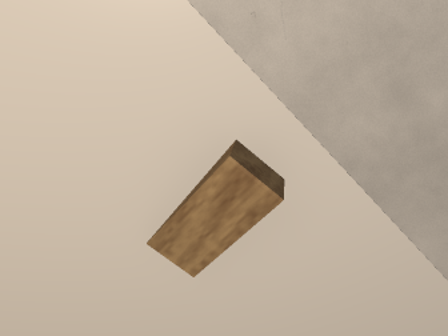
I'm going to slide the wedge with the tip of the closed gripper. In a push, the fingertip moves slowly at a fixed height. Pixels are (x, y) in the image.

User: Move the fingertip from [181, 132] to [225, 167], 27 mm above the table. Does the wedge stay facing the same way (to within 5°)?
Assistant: No.
